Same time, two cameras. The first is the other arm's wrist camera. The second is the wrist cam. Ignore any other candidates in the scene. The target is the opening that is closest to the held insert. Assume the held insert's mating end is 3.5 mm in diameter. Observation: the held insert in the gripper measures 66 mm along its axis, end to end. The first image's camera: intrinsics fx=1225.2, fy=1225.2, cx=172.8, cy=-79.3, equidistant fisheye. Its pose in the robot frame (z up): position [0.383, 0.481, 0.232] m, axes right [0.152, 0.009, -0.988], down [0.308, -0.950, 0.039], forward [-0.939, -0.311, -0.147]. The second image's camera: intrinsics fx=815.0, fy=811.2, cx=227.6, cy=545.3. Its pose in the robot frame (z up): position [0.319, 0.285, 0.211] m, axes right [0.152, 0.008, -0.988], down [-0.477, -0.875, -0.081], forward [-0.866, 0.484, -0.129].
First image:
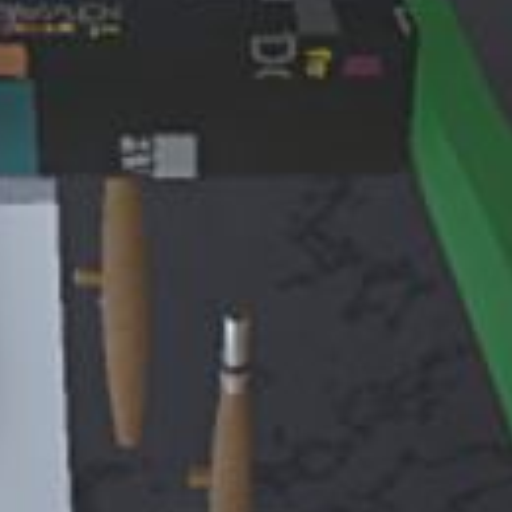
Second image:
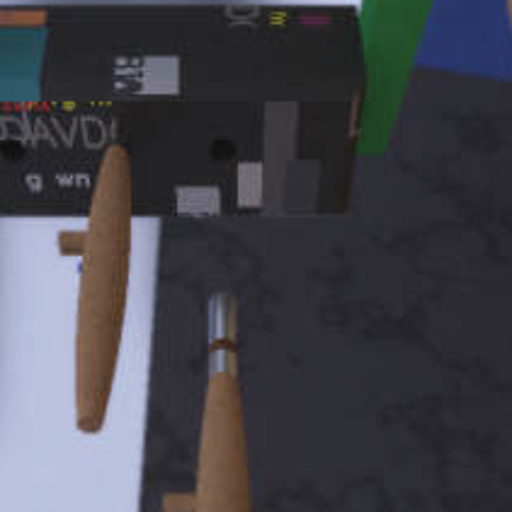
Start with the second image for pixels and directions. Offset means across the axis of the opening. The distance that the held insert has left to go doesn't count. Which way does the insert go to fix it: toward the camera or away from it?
Toward the camera, 2.3 mm.
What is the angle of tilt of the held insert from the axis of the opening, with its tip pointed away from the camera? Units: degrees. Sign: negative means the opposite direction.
0
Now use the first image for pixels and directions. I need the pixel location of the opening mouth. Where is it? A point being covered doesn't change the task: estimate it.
[241, 150]
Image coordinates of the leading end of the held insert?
[236, 315]
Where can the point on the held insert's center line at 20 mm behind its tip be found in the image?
[232, 414]
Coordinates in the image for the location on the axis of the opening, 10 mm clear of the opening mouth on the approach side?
[239, 212]
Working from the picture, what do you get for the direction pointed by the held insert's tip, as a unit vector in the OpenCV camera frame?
[0.00, -0.95, -0.32]
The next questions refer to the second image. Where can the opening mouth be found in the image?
[222, 150]
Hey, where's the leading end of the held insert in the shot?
[222, 301]
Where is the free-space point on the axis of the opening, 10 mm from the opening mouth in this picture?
[222, 193]
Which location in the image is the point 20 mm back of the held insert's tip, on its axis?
[222, 415]
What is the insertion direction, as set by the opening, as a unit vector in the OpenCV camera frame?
[0.00, -0.88, 0.48]
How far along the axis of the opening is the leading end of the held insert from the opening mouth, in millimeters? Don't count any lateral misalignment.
29.9 mm
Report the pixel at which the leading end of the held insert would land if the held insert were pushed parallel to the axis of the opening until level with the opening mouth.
[223, 163]
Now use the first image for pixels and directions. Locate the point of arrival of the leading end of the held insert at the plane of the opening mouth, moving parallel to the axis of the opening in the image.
[241, 142]
